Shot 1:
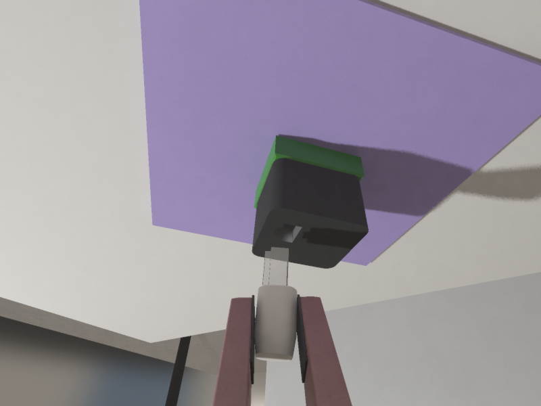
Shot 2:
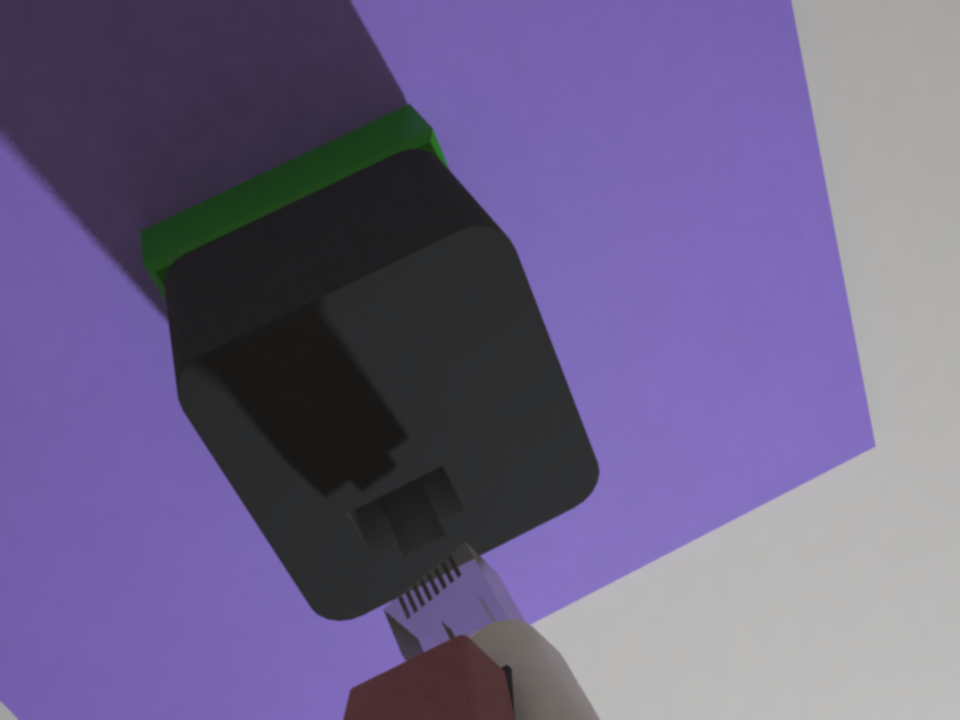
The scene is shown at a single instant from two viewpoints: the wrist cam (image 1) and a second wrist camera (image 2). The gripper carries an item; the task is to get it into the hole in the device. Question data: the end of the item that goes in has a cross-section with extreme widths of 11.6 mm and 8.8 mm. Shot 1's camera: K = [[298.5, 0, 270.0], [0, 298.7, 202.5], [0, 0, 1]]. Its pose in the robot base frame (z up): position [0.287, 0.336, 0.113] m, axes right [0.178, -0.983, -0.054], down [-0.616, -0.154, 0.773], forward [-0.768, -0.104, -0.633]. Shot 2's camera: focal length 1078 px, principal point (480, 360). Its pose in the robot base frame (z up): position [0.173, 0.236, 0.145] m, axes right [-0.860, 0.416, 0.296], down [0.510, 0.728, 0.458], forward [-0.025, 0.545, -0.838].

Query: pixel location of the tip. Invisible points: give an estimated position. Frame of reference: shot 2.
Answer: (440, 589)
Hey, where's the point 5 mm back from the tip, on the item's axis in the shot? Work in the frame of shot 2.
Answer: (454, 618)
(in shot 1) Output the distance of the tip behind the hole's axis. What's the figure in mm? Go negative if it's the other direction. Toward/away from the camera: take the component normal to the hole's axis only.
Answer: -1.1
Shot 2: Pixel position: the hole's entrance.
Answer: (406, 511)
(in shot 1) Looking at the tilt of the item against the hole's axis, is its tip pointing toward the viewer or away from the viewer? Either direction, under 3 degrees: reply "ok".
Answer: ok
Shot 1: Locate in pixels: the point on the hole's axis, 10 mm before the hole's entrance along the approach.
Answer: (288, 254)
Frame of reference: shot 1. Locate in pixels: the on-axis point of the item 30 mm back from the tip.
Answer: (275, 337)
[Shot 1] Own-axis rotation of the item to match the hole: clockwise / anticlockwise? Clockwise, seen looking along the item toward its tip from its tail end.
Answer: clockwise
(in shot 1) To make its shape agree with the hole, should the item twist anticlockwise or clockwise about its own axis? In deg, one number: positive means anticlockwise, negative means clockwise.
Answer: -15
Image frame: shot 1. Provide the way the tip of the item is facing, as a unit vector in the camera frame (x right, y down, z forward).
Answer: [0.07, -0.80, 0.60]
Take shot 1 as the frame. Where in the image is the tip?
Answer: (279, 254)
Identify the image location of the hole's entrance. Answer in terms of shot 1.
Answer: (288, 233)
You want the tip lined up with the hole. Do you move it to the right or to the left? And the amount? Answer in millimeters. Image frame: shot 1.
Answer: right, 3.4 mm
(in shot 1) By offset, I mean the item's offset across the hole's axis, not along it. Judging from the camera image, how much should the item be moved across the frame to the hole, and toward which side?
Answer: 3.4 mm toward the right
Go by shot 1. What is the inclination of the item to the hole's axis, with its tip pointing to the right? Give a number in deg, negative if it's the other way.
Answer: 1
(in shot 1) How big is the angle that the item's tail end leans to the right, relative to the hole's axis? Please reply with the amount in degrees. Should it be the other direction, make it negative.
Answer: -1
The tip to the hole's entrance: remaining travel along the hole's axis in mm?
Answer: 10.5 mm
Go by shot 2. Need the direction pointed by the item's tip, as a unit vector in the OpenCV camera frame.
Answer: [-0.33, -0.44, 0.83]
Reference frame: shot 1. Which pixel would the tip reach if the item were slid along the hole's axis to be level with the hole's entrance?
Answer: (280, 231)
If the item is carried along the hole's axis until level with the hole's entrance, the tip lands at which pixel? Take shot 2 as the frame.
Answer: (416, 532)
